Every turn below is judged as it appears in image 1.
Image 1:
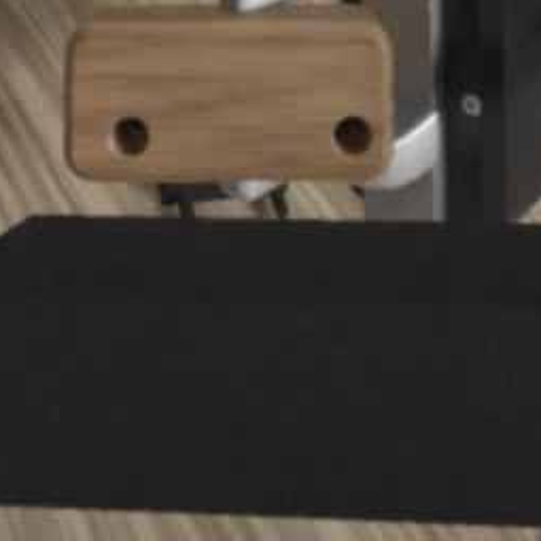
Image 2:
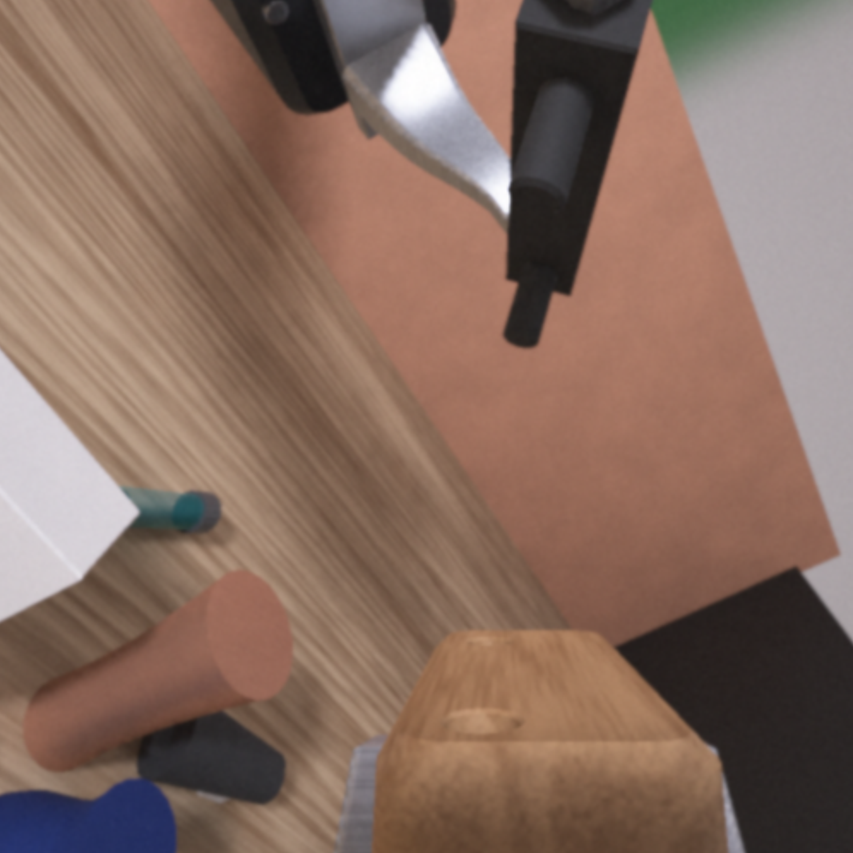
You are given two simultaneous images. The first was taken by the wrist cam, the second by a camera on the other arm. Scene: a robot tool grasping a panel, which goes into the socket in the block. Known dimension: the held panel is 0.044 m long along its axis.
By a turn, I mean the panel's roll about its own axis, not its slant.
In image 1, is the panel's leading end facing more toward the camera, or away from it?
Away

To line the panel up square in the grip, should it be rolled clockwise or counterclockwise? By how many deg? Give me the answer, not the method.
0°

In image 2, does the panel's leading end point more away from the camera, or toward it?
Toward
